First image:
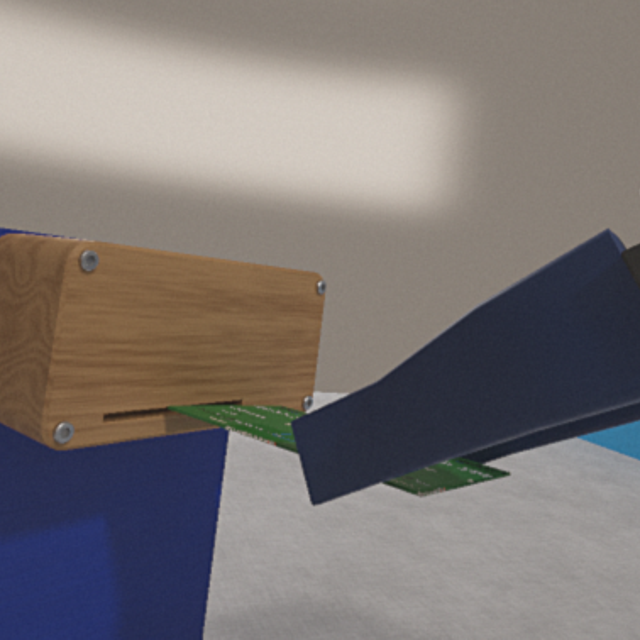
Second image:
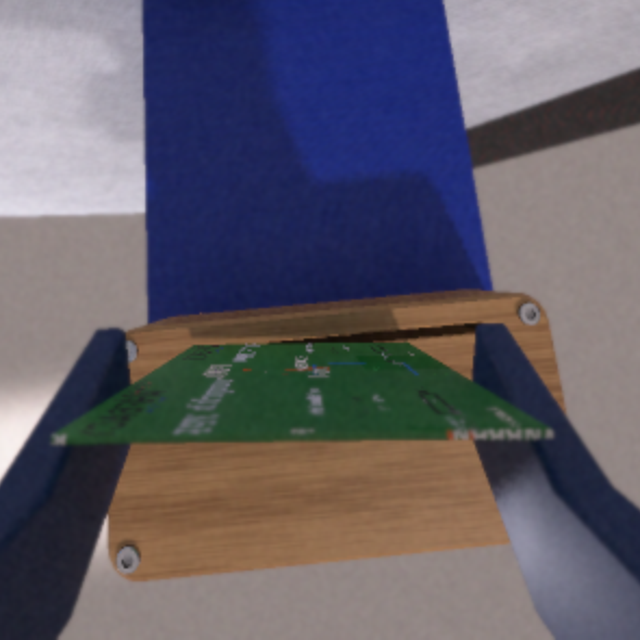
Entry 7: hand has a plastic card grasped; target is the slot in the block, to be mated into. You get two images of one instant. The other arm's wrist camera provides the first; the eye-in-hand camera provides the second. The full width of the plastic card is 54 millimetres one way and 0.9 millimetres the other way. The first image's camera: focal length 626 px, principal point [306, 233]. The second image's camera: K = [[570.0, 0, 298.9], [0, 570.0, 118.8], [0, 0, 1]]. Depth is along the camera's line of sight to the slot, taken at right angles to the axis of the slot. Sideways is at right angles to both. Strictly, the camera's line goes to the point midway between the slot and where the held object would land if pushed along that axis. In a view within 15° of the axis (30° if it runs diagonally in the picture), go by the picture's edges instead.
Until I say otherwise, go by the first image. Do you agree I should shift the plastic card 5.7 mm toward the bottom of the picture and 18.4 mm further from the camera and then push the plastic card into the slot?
Not yet. That move goes the wrong way. Roll the plastic card 4° anticlockwise, as seen from its tail end. Move the plastic card 5.7 mm toward the bottom of the picture and 18.4 mm nearer to the camera. Then push it straight in.
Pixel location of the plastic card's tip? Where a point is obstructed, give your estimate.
[230, 406]
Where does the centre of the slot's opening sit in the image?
[181, 410]
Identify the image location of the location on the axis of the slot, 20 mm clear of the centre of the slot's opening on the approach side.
[225, 425]
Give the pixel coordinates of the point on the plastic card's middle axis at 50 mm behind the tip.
[353, 445]
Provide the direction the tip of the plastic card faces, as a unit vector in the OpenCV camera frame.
[-0.78, -0.05, 0.63]
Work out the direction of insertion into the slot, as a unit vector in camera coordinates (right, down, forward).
[-0.78, -0.05, 0.63]
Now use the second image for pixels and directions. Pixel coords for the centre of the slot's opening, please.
[375, 337]
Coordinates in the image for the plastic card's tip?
[301, 345]
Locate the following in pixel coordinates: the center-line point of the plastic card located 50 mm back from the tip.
[301, 379]
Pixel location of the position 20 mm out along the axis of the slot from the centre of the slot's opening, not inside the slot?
[387, 346]
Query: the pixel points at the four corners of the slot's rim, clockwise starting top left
[268, 342], [481, 322], [482, 332], [268, 352]
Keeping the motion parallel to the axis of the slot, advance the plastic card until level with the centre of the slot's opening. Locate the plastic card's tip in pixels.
[301, 344]
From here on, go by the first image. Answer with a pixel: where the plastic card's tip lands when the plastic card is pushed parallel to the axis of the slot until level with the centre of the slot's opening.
[225, 405]
